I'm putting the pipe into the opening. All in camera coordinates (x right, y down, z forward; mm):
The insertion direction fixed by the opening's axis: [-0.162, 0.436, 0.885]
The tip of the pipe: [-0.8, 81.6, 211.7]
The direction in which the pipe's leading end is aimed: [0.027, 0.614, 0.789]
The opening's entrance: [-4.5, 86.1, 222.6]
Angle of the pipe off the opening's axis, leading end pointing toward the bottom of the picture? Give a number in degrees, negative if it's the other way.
12
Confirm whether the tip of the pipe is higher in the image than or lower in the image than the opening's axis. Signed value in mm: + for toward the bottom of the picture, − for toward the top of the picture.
0.8
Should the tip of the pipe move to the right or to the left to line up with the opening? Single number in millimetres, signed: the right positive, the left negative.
-1.7
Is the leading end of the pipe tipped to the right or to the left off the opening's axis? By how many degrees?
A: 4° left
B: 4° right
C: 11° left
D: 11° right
D
